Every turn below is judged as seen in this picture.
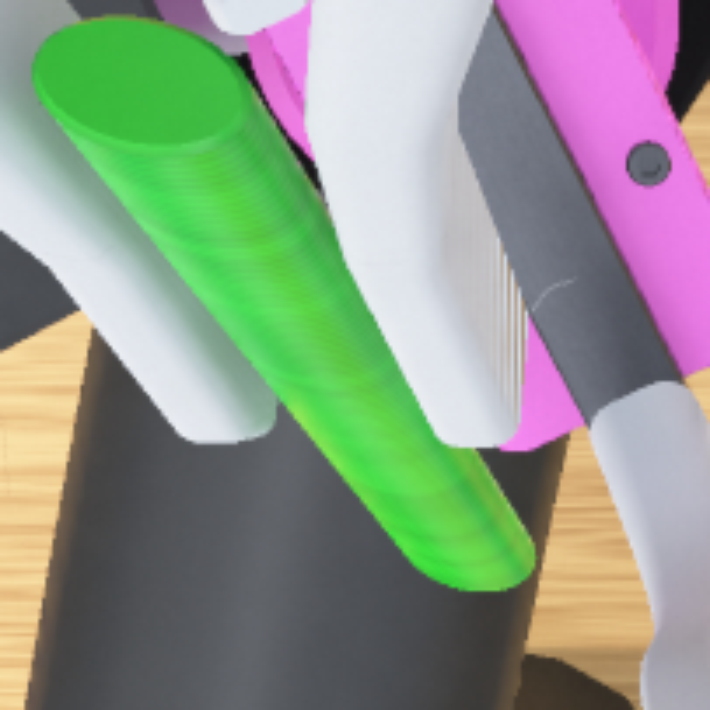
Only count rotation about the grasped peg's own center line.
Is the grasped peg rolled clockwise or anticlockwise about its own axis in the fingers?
Clockwise
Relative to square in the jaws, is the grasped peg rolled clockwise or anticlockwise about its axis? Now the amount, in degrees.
Clockwise, 17 degrees
